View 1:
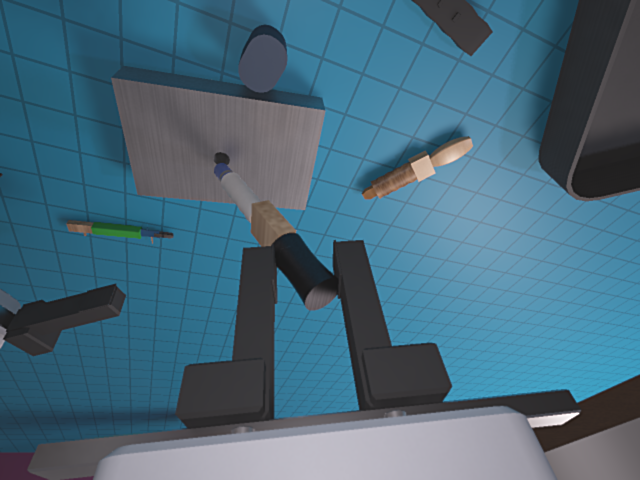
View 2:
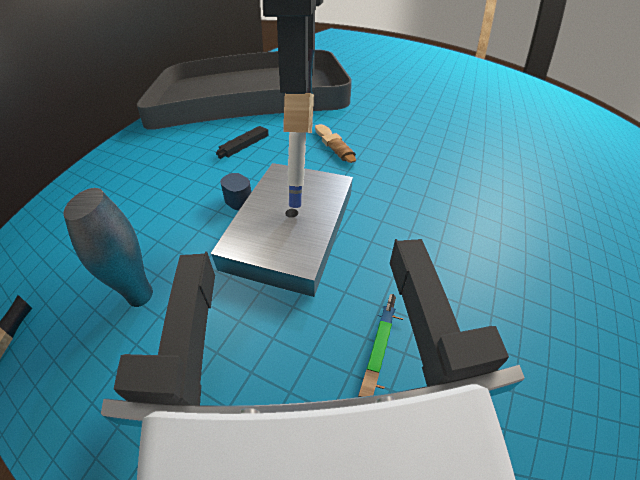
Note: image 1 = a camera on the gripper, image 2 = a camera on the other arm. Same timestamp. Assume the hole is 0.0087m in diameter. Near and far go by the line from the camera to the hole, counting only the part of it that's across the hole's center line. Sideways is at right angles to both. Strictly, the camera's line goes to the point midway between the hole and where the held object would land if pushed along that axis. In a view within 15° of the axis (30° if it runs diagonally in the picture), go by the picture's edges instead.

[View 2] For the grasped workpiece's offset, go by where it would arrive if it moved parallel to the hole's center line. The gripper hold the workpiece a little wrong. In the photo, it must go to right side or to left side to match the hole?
Left side
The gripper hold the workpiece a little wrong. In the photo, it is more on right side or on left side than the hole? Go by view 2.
Right side
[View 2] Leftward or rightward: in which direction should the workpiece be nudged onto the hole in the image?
Leftward
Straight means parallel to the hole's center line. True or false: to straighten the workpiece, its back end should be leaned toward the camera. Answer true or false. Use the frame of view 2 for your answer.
true
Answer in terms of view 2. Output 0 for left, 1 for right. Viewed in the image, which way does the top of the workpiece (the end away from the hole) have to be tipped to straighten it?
0
